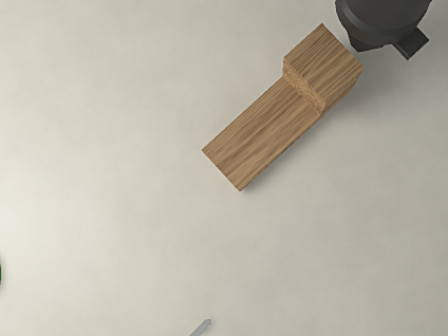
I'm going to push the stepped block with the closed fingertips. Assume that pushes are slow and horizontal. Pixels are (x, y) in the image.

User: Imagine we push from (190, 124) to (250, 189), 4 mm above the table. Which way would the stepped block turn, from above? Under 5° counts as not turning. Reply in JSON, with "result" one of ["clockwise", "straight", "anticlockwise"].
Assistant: {"result": "anticlockwise"}
